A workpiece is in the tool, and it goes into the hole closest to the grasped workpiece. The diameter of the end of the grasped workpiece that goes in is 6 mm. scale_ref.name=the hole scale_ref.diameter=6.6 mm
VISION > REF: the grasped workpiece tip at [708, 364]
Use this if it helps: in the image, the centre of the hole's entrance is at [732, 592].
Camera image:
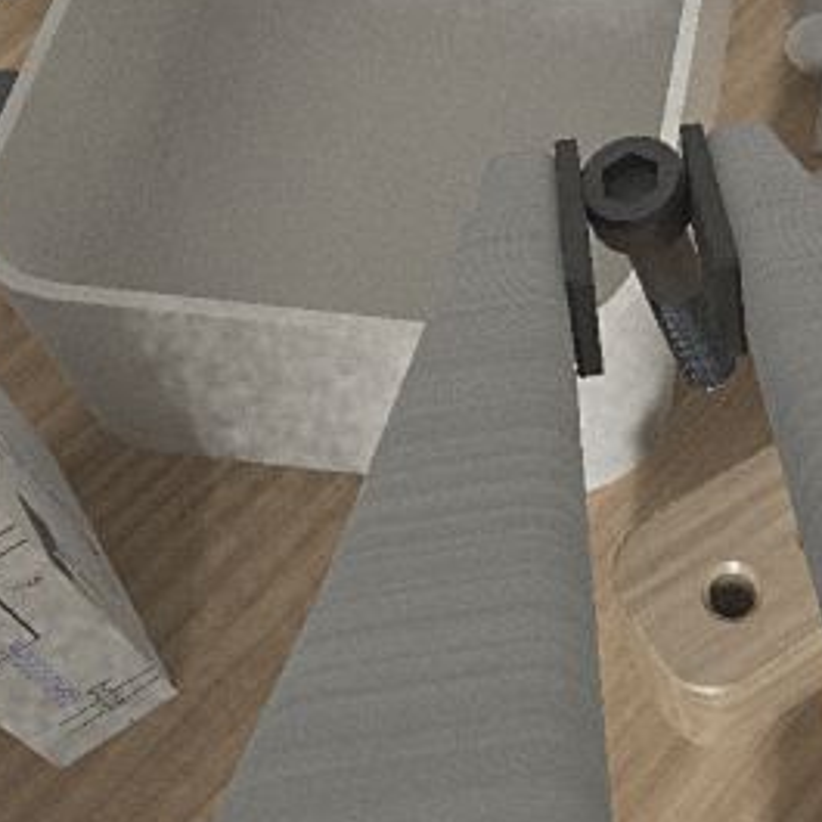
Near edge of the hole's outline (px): [732, 616]
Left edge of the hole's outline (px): [707, 592]
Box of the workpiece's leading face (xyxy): [681, 338, 736, 390]
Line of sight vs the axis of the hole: 19°
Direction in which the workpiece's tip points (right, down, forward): [0.17, 0.54, 0.83]
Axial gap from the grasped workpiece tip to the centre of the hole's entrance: 69.0 mm
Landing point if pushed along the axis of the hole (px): [715, 595]
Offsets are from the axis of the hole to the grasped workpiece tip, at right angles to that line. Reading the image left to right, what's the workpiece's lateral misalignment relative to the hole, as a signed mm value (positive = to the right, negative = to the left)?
-2.3 mm
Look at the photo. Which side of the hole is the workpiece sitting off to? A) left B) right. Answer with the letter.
A
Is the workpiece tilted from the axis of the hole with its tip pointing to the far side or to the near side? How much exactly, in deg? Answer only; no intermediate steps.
Far side, 1°
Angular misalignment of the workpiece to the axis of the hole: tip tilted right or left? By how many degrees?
Right, 10°
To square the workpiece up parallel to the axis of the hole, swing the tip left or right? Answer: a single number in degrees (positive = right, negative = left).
-10
